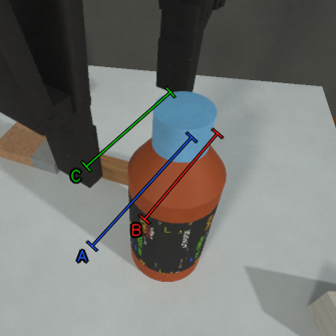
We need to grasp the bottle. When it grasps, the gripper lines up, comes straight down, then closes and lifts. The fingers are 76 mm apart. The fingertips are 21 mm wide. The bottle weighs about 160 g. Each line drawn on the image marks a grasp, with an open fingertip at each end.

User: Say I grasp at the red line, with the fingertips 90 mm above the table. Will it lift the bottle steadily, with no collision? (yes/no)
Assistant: yes
